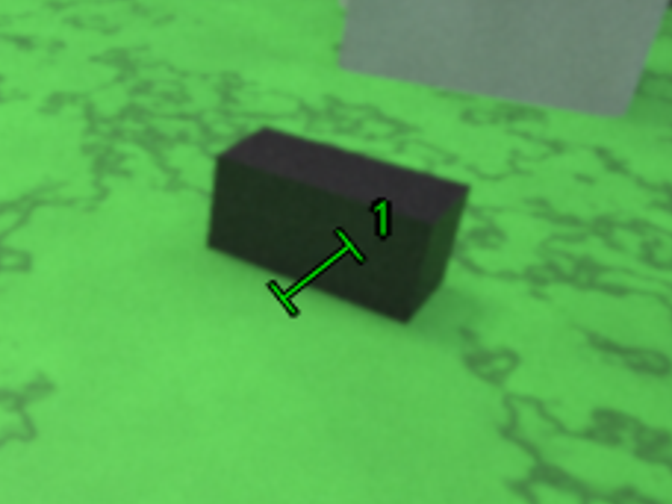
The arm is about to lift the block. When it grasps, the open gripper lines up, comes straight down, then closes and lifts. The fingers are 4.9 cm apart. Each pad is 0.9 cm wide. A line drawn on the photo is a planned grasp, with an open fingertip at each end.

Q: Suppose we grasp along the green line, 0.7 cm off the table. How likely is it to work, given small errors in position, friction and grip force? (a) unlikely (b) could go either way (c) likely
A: a
